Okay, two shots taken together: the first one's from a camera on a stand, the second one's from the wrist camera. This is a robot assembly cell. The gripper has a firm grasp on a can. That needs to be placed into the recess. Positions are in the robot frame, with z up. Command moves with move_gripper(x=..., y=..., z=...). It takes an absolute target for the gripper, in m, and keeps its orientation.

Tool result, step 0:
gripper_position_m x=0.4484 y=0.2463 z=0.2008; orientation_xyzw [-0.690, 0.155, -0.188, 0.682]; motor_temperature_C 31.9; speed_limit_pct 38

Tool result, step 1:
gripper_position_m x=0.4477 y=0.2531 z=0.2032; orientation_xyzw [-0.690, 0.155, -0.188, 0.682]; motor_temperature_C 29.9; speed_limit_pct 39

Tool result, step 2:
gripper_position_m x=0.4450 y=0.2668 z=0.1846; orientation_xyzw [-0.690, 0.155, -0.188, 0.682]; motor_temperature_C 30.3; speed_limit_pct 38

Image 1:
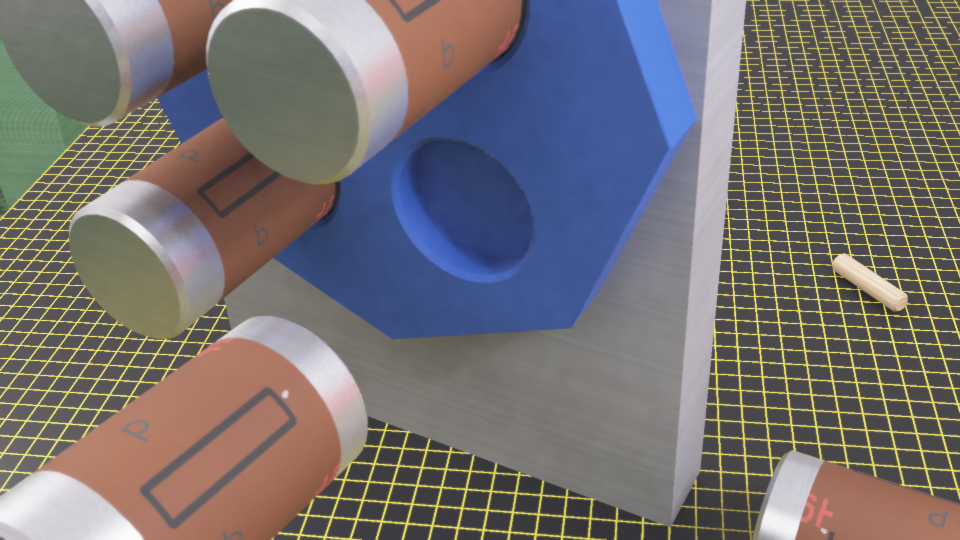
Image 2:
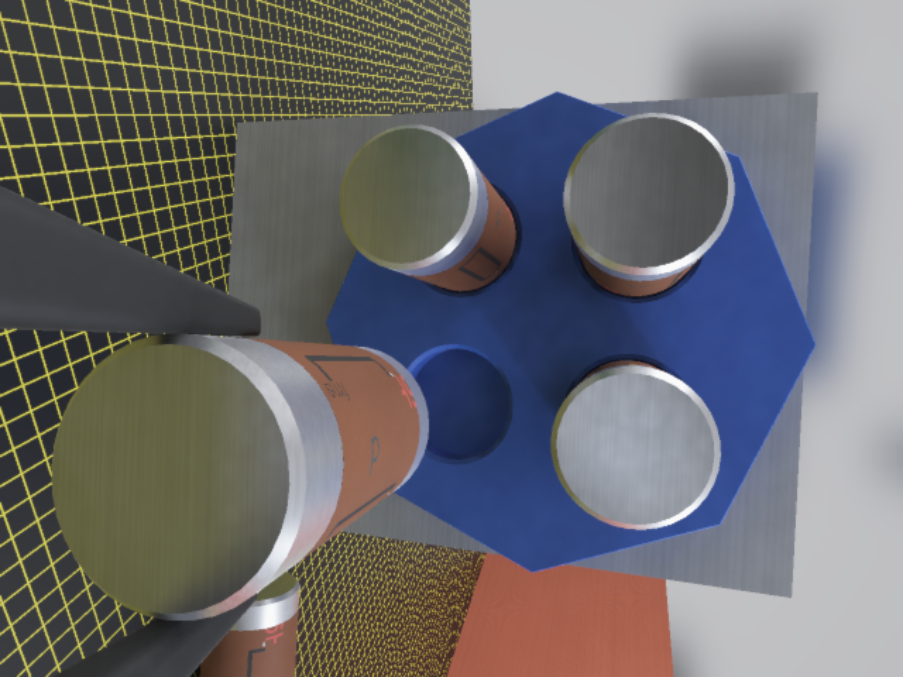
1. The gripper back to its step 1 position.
move_gripper(x=0.4477, y=0.2531, z=0.2032)

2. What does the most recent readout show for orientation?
[-0.690, 0.155, -0.188, 0.682]
